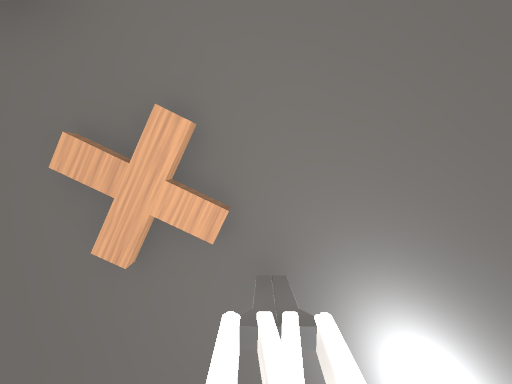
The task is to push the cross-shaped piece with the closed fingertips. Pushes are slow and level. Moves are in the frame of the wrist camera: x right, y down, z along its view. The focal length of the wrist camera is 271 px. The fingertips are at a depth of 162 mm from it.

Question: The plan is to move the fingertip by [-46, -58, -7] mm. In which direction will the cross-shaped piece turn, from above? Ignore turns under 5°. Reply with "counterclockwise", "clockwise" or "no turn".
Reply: counterclockwise
